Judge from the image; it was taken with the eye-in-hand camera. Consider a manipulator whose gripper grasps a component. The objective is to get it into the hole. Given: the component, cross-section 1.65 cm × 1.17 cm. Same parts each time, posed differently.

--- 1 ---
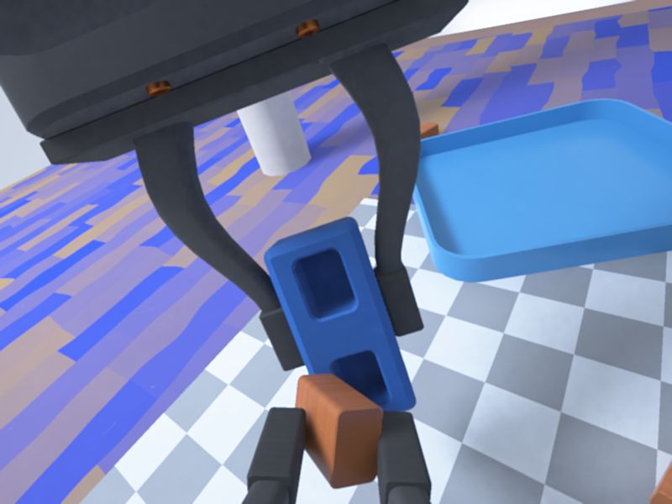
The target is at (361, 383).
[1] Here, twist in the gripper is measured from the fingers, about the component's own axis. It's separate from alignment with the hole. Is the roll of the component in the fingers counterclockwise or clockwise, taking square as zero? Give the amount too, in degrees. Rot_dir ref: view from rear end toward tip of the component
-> clockwise, 4.7 deg

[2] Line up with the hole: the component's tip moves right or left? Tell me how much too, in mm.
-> right, 13 mm

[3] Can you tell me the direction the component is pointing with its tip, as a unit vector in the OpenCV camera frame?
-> [-0.43, 0.01, 0.90]

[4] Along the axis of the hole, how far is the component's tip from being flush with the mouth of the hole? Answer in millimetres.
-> 4 mm

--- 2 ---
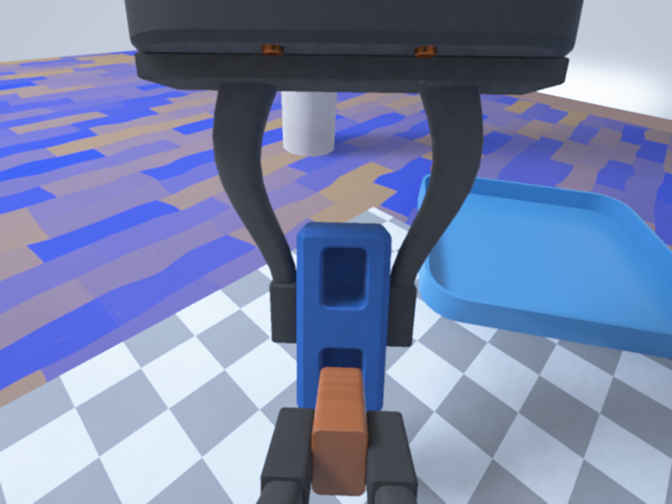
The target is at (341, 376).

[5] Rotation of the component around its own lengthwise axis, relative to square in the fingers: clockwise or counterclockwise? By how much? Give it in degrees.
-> 0.0 deg

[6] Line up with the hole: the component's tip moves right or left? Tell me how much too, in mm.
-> 0 mm

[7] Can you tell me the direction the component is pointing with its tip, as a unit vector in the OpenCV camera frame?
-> [0.03, -0.20, 0.98]

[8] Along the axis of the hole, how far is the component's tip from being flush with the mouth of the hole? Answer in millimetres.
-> 9 mm

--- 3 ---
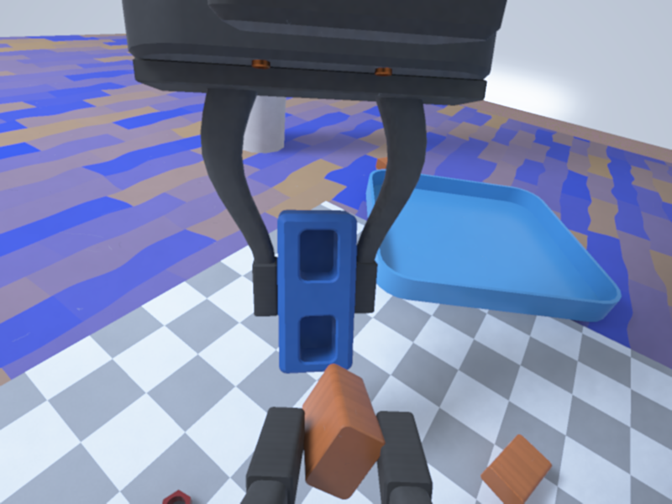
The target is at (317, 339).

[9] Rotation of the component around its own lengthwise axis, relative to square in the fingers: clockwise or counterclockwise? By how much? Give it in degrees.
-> clockwise, 31.6 deg

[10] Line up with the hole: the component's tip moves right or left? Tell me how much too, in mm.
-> left, 1 mm

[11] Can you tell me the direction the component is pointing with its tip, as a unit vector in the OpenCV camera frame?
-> [-0.12, -0.21, 0.97]

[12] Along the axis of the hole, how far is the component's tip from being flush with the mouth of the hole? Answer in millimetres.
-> 30 mm

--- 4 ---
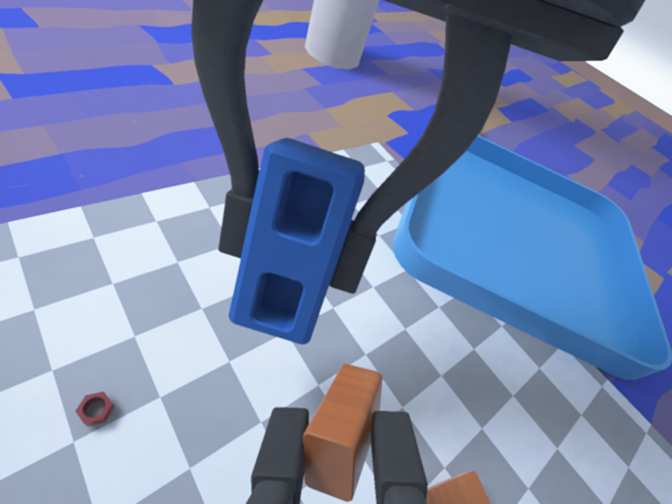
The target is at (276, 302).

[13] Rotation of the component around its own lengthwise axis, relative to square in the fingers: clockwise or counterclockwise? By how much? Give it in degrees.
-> clockwise, 0.2 deg

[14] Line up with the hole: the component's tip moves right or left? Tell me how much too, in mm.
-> left, 29 mm

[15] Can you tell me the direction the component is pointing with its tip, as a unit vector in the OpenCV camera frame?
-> [0.34, -0.31, 0.89]

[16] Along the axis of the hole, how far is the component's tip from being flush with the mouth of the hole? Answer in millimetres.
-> 15 mm

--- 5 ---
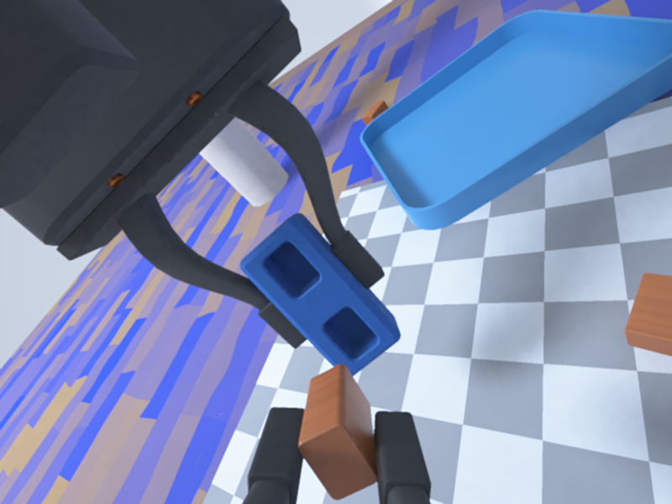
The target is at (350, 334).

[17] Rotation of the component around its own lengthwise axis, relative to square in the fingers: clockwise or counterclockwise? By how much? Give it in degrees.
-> counterclockwise, 31.5 deg

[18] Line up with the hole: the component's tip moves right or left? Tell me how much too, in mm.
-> right, 3 mm

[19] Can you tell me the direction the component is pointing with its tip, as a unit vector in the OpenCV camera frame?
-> [0.03, -0.20, 0.98]

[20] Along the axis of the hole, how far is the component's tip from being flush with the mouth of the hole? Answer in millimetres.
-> 28 mm

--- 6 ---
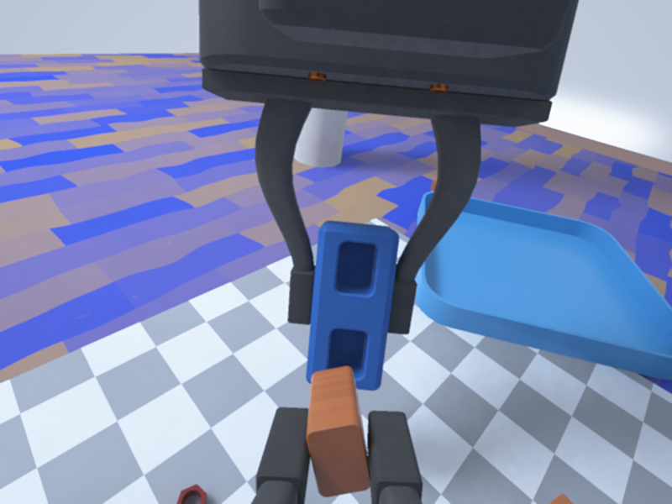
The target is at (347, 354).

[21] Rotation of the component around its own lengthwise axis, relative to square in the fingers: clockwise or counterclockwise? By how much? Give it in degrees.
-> counterclockwise, 11.8 deg

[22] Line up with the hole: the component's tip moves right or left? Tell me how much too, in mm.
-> right, 3 mm

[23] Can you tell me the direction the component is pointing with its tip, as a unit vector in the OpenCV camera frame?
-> [-0.02, -0.16, 0.99]

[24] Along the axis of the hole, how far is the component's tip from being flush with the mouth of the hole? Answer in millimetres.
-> 26 mm
